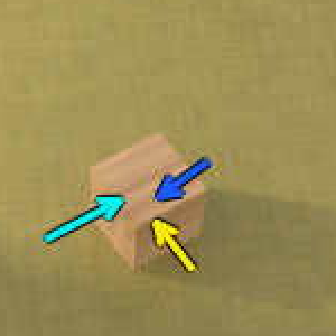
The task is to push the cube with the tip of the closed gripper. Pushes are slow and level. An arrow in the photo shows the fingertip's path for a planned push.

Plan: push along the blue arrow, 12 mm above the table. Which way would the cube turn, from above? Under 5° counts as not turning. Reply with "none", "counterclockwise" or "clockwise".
none
